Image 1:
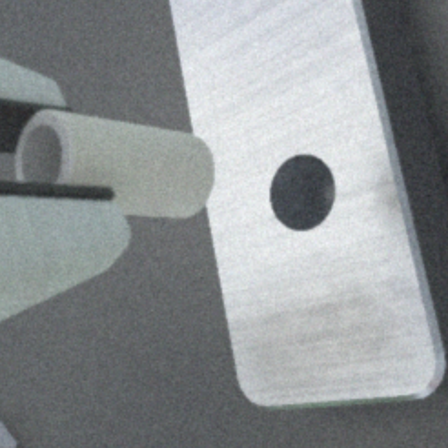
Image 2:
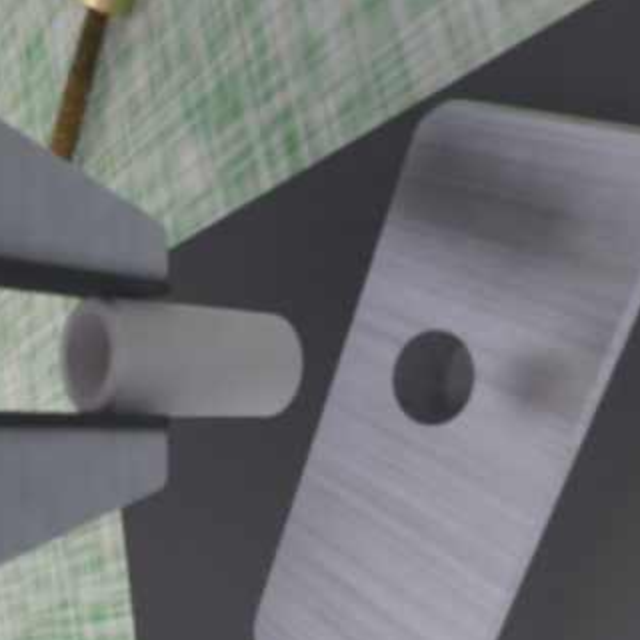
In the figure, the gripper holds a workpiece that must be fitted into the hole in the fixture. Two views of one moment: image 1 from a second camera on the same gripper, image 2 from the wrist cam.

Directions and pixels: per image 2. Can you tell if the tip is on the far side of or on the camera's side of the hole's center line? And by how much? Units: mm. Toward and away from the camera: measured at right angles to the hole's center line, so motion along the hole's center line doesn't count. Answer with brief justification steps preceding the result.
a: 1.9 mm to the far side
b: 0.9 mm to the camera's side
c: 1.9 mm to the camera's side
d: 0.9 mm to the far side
Image 2: tip at (265, 365), hole at (431, 377)
Image 1: tip at (183, 175), hole at (301, 192)
Let g be the gap along the axis, d the offset away from image 2's camera, and s the offset downward in image 2
s ≈ -0.1 mm
In image 2 it looks 20.5 mm out along the axis: 0.57 g + 0.82 d = 20.5
In image 1 it looks 17.7 mm out along the axis: 0.57 g - 0.65 d + 0.5 s = 17.7
Solving: g = 33.3 mm, d = 1.9 mm
Final answer: a
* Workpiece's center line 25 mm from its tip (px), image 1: (50, 160)
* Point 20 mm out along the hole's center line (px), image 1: (230, 186)
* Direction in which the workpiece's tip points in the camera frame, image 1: [0.76, 0.02, 0.64]
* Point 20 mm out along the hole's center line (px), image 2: (344, 371)
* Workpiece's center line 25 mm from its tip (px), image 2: (99, 355)
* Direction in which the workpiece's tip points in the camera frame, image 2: [0.79, -0.01, 0.62]
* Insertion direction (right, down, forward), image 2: [0.78, 0.00, 0.63]
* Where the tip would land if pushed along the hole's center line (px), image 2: (421, 376)
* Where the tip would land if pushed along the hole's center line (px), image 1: (309, 187)
